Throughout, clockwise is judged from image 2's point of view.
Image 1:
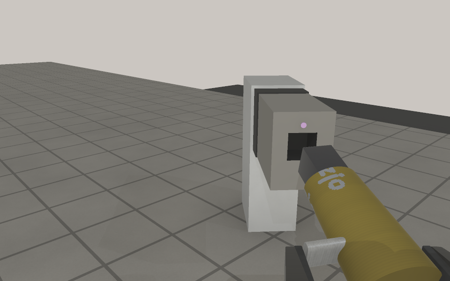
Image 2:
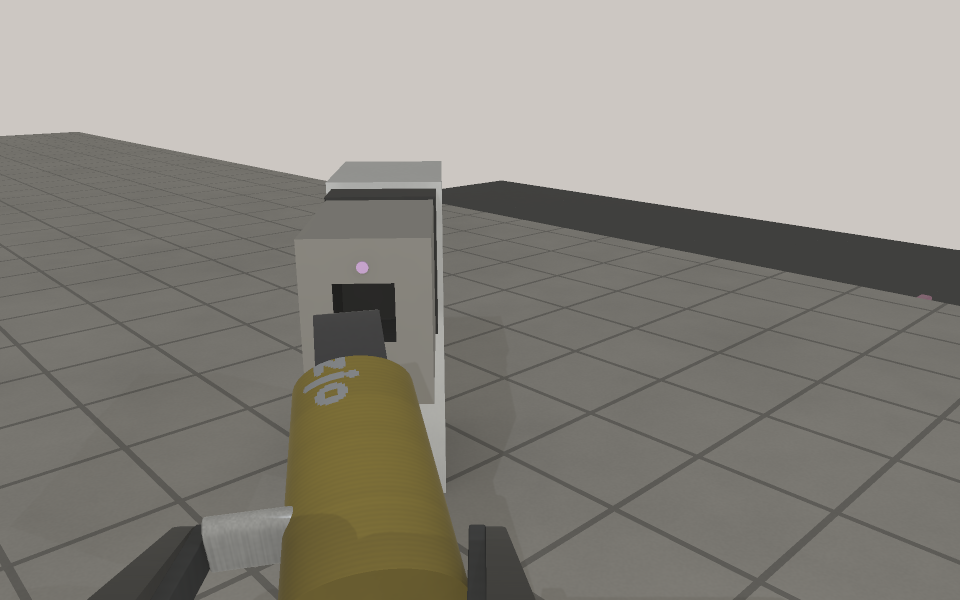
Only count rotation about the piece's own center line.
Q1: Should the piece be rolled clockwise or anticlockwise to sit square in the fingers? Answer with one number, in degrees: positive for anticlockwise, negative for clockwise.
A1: 2

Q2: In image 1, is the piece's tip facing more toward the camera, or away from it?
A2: Away
